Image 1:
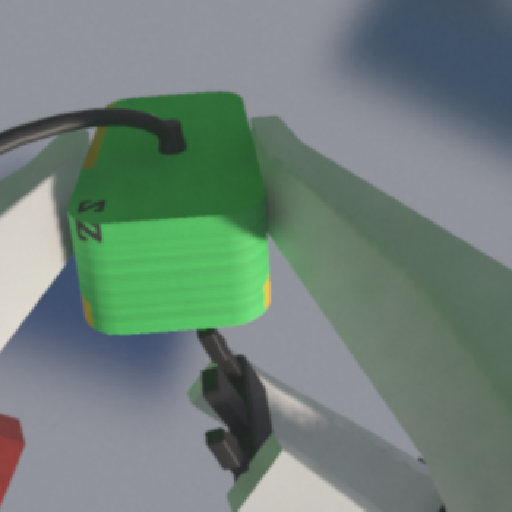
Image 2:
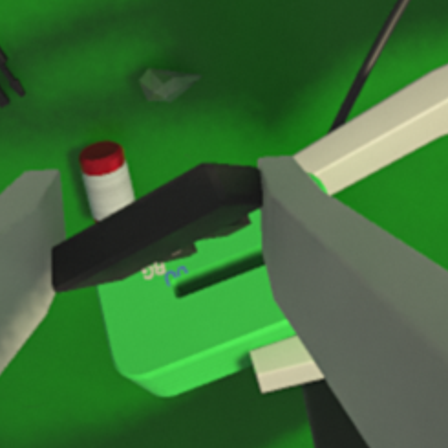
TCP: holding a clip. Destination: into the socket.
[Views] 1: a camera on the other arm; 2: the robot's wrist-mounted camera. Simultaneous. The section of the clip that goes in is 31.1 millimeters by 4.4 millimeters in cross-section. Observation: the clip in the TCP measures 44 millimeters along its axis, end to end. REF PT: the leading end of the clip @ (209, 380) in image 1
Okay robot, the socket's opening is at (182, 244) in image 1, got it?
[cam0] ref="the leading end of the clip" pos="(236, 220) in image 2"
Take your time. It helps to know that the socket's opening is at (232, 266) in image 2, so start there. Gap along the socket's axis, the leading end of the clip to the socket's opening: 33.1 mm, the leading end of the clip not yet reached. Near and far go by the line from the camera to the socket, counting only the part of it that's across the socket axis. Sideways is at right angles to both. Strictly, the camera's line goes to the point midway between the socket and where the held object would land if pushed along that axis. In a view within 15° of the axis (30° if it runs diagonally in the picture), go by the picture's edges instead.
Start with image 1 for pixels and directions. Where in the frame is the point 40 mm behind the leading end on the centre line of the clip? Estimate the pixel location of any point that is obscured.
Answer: (259, 444)
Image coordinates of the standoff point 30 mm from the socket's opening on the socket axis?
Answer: (192, 349)
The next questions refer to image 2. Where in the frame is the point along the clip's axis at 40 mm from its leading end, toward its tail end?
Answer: (139, 228)
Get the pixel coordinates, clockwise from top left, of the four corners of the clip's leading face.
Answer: (178, 239), (288, 180), (297, 200), (186, 258)
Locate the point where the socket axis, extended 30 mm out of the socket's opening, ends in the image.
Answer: (204, 221)
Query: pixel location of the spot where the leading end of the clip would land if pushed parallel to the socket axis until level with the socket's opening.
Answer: (263, 270)
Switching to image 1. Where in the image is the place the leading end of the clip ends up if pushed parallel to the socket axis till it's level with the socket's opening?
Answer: (198, 260)
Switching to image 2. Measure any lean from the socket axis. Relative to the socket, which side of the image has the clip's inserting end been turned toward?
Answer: Right
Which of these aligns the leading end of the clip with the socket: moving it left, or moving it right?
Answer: left
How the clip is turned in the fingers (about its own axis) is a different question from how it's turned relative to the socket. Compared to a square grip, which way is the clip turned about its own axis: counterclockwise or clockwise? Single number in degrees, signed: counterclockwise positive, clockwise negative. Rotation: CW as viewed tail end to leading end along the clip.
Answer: 22
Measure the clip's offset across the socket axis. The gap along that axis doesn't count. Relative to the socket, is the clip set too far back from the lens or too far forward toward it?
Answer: Too far forward toward the lens, 5 mm.
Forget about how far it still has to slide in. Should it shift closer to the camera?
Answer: No
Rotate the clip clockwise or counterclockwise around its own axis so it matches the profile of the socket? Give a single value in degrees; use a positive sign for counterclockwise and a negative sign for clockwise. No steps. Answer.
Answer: -1
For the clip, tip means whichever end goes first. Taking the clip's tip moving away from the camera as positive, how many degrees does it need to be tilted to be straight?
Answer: -14°
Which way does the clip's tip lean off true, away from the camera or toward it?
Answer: Away
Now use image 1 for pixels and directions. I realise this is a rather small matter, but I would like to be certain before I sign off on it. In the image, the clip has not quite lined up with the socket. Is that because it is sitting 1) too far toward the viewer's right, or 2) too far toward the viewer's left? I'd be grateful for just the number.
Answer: 1
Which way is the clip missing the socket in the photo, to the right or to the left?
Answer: It's missing it to the right.
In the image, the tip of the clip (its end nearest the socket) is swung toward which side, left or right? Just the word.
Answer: left
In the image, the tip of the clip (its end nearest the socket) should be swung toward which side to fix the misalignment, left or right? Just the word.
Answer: right
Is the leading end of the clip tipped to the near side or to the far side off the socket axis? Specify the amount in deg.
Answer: near side, 19°
